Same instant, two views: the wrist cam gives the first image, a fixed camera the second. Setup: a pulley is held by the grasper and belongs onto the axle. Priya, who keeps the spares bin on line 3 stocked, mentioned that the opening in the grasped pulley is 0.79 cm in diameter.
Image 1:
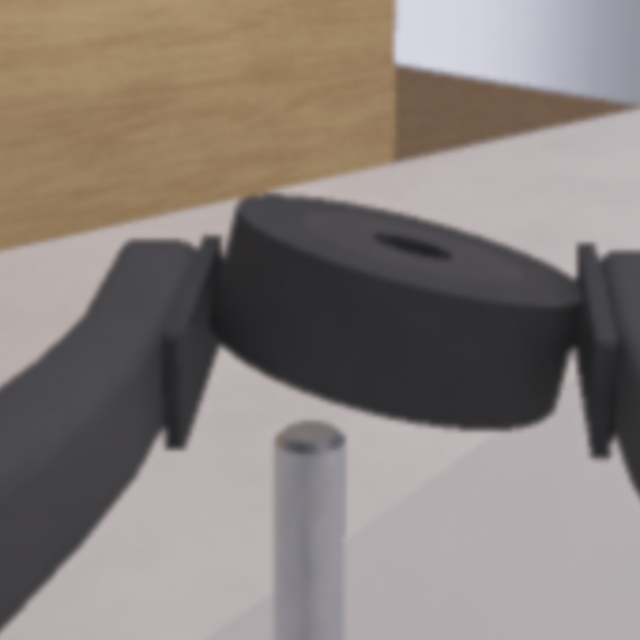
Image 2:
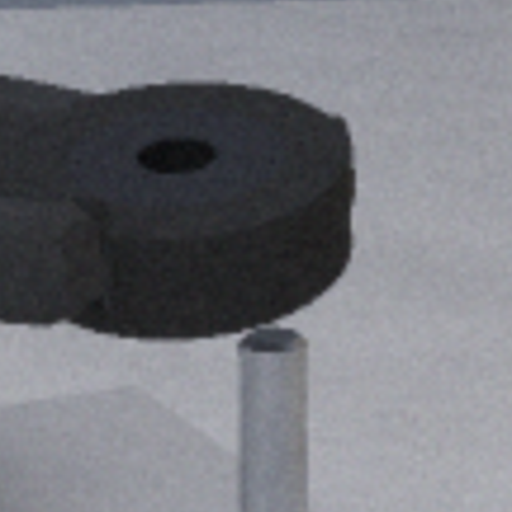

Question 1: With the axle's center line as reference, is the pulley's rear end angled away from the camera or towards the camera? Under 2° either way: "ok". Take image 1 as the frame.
Away
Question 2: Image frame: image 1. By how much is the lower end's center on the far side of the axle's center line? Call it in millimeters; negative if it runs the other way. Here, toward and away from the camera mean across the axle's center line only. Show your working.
Image 1: lower end at [381, 365], axle at [310, 431]
Image 2: lower end at [185, 258], axle at [272, 334]
Let g be the gap along the axis, d the offset away from image 1's camera, and s the offset to the right in image 1
s ≈ 6.9 mm
In image 1 it looks 6.0 mm out along the axis: 0.92 g + 0.39 d - 0.01 s = 6.0
In image 2 it looks -8.9 mm across the axis (right is positive): 0.86 d - 0.51 s = -8.9
Solving: g = 9.2 mm, d = -6.3 mm
Final answer: -6.3
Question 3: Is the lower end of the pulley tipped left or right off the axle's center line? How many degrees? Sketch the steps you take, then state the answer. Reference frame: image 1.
Lower end at [381, 365]
10 mm back along its center line: [407, 265]
If it were straight, that would be at [383, 264]
The difference has a component of 24.6 px right
At about 10.52 px/mm, that's 24.6 / 10.52 = 2.3 mm
Its rear end leans asin(2.3 / 10) = 13° that way, so its lower end points left
Final answer: Left, 13°
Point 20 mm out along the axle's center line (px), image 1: [312, 237]
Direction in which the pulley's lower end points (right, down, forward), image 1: [-0.25, 0.97, 0.06]
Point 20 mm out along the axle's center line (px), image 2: [272, 150]
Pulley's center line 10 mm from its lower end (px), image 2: [178, 172]
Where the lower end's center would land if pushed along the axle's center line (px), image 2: [186, 342]
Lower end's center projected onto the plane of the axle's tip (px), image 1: [380, 456]
